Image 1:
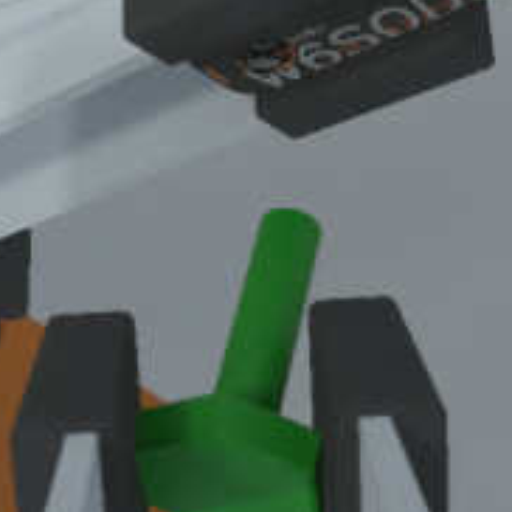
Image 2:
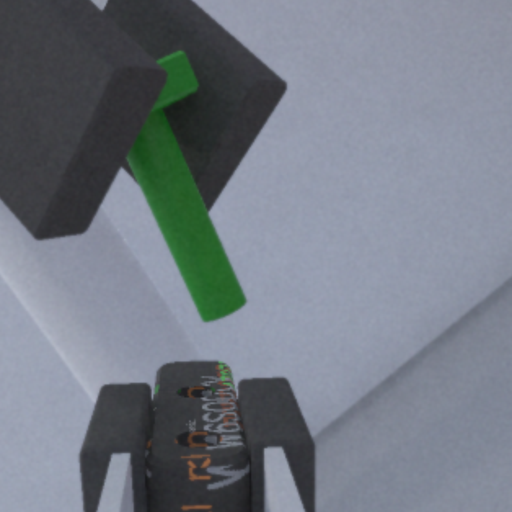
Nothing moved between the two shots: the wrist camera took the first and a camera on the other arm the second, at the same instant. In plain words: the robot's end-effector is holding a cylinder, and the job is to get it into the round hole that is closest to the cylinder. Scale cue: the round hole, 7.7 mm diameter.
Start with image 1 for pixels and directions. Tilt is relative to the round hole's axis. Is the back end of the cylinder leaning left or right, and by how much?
Left, 14.5°

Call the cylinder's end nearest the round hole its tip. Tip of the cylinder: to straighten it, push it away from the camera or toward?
Toward

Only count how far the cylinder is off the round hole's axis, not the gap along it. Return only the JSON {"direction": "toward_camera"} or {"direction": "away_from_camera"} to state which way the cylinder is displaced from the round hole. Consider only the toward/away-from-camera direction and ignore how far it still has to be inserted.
{"direction": "away_from_camera"}

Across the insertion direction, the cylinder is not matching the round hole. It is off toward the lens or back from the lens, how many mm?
Back from the lens, 4.9 mm.

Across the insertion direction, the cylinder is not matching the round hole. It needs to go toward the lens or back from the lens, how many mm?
Toward the lens, 4.9 mm.

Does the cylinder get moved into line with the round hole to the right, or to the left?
left

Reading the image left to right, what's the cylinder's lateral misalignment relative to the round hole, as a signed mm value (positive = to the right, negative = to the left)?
+1.0 mm
